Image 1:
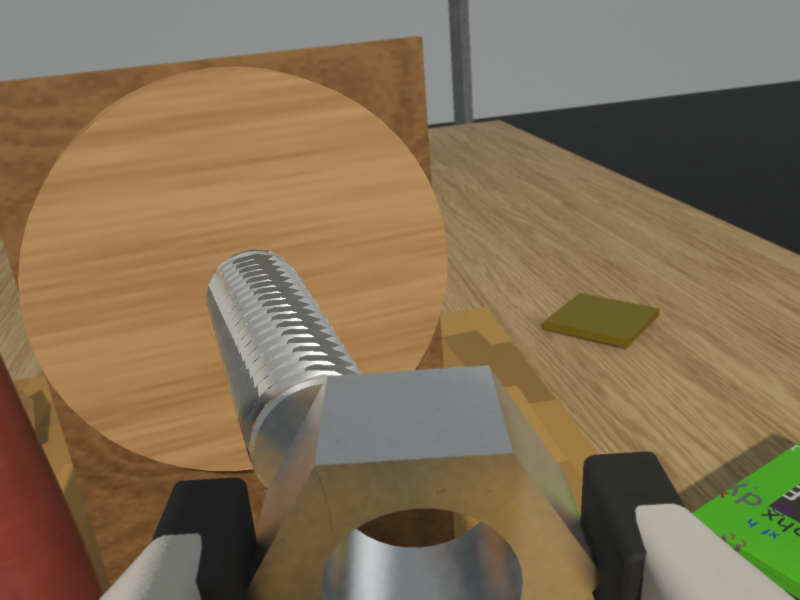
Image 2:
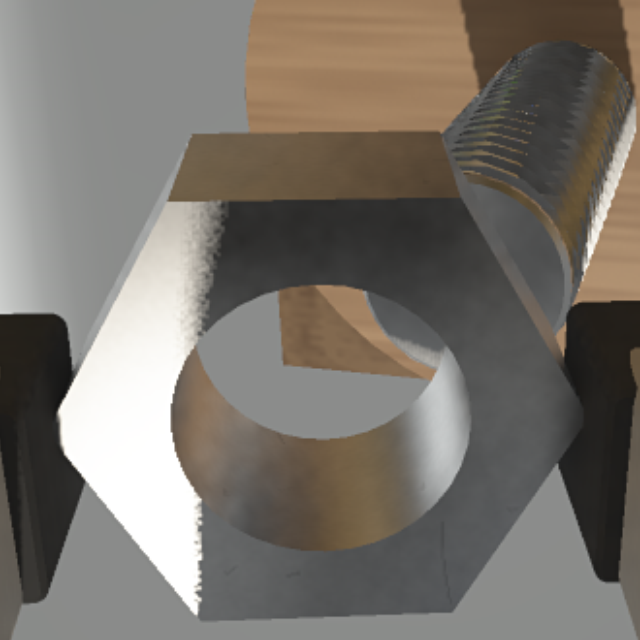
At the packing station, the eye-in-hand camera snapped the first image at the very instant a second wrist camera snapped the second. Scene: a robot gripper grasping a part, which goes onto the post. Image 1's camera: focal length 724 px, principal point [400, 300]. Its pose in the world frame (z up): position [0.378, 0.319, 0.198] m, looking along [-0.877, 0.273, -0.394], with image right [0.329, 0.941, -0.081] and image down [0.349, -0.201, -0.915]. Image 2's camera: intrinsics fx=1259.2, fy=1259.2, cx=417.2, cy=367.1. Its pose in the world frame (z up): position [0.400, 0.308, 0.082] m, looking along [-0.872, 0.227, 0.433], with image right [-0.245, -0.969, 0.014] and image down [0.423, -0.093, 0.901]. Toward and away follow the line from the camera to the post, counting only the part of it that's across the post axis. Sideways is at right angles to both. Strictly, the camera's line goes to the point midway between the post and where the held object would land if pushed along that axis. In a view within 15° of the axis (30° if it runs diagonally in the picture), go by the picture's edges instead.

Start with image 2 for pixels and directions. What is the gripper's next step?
Tilt the part's rear end 18° left, pivoting on its leading end. Shift the part 10.5 mm right. Then guide it straight on.
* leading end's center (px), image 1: [415, 483]
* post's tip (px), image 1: [321, 443]
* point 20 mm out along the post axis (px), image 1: [355, 518]
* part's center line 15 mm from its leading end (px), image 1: [420, 556]
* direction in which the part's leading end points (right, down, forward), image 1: [-0.02, -0.40, 0.92]
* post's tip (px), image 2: [462, 281]
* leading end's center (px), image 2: [321, 326]
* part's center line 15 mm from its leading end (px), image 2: [321, 395]
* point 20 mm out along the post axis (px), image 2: [416, 360]
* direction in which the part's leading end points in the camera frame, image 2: [-0.07, -0.42, 0.90]
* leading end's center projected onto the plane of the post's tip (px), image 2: [367, 269]
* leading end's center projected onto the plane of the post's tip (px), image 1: [382, 429]
